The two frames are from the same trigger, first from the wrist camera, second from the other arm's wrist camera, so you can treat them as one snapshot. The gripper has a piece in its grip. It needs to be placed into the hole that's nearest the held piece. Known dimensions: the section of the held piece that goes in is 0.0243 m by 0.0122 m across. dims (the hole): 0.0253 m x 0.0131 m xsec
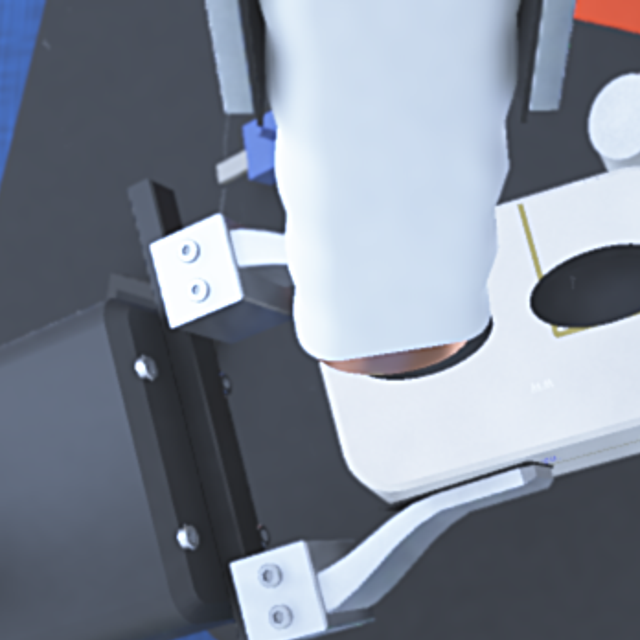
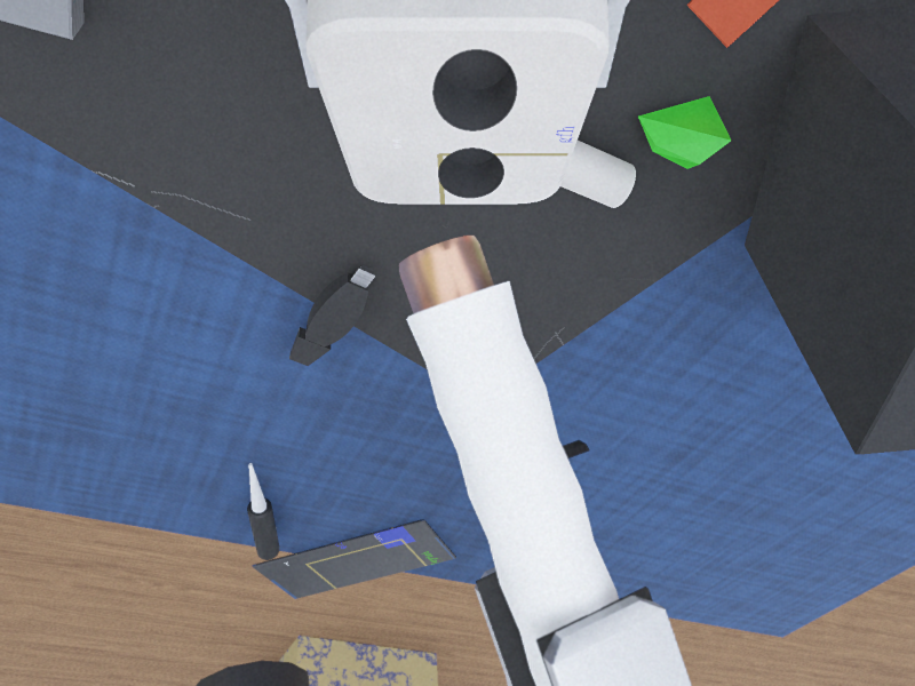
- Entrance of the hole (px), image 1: [421, 338]
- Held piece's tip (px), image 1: [392, 340]
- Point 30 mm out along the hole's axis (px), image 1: [401, 291]
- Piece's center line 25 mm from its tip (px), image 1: [391, 229]
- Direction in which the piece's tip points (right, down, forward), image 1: [0.02, 0.42, 0.91]
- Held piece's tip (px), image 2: [436, 252]
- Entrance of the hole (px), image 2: [474, 94]
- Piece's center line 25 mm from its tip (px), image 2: [493, 414]
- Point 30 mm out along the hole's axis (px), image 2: [475, 281]
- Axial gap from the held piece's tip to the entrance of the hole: 26 mm
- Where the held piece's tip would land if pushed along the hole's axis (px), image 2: [437, 83]
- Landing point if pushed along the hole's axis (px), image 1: [410, 376]
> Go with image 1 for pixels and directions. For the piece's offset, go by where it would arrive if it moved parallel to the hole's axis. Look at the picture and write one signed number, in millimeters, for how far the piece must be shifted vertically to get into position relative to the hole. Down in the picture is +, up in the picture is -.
-6 mm
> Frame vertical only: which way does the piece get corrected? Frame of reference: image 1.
Toward the top
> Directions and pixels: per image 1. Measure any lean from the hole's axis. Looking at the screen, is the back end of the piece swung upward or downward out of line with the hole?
upward
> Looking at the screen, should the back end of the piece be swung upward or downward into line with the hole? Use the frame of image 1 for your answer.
downward
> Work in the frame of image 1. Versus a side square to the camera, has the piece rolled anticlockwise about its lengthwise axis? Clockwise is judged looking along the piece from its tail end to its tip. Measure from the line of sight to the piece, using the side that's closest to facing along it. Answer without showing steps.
Yes
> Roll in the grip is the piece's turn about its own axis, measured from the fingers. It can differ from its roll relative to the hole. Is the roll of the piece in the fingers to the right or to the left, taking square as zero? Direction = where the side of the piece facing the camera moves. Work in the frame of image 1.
Right
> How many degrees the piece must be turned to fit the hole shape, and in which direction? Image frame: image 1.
3.1° counterclockwise
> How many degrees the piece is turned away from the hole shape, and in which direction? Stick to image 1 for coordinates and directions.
3.1° clockwise
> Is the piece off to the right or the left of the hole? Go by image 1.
It's off to the left.
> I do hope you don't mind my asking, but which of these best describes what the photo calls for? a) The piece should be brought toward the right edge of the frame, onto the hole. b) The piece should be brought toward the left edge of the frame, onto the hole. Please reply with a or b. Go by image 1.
a
